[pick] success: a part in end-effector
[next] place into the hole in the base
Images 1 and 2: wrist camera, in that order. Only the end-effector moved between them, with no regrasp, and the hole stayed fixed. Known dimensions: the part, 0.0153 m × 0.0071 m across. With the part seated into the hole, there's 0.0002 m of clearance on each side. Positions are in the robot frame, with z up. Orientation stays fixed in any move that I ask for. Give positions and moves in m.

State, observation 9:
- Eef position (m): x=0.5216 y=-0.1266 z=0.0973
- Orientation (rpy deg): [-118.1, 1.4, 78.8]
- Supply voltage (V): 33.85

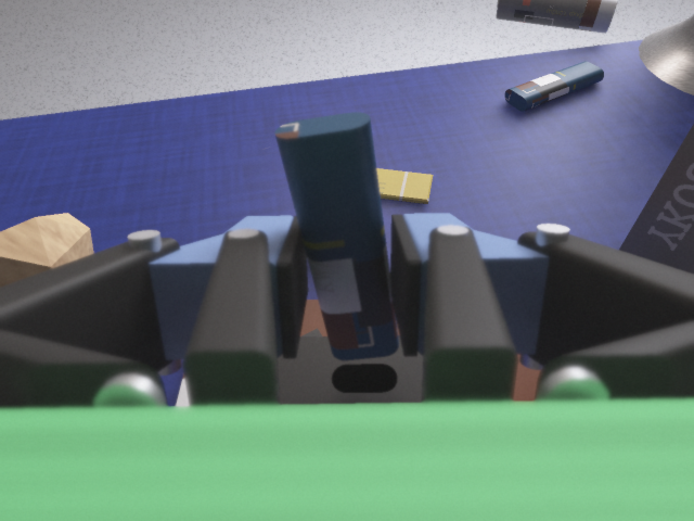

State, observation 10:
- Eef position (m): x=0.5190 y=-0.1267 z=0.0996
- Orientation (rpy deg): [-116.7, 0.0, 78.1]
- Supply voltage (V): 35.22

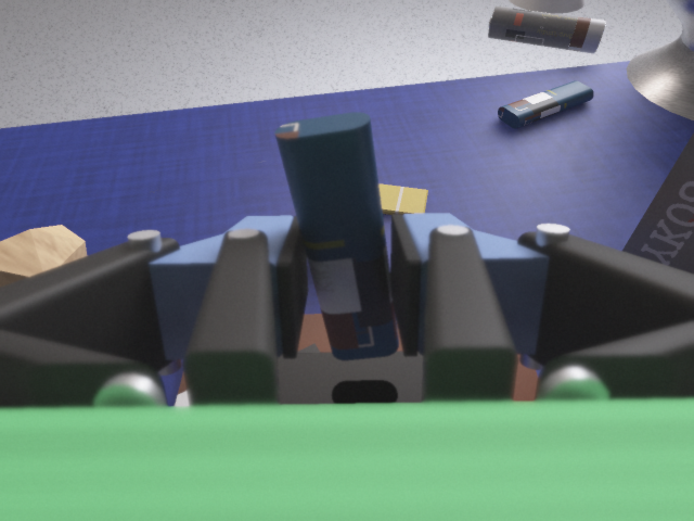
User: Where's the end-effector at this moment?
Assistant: x=0.5190 y=-0.1267 z=0.0996
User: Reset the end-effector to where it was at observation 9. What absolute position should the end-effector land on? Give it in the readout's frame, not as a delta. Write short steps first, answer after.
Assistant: Now at x=0.5190 y=-0.1267 z=0.0996
Move by x=0.0026 y=0.0001 z=-0.0023
x: 0.5190 + 0.0026 = 0.5216
y: -0.1267 + 0.0001 = -0.1266
z: 0.0996 - 0.0023 = 0.0973
=> x=0.5216 y=-0.1266 z=0.0973
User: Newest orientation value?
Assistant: [-116.7, 0.0, 78.1]
